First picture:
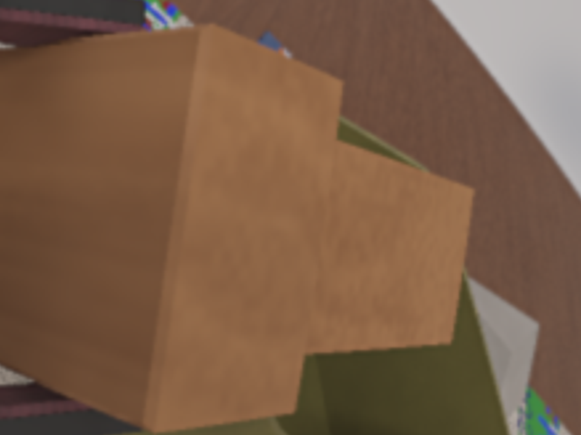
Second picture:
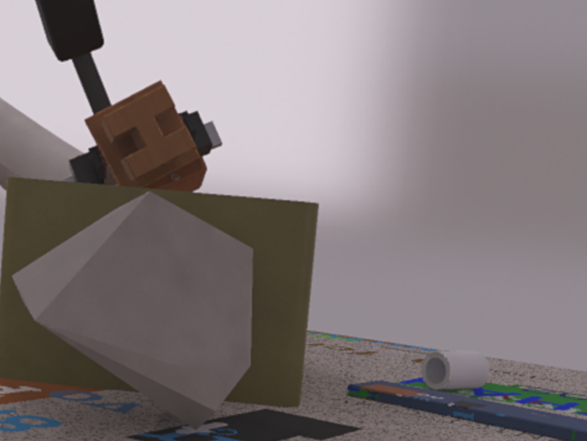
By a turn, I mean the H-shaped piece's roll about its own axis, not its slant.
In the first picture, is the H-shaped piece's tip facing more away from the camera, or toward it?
away
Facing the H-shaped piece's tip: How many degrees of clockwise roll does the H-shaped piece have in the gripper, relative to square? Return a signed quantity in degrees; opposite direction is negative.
-6
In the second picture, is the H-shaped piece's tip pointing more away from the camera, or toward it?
toward
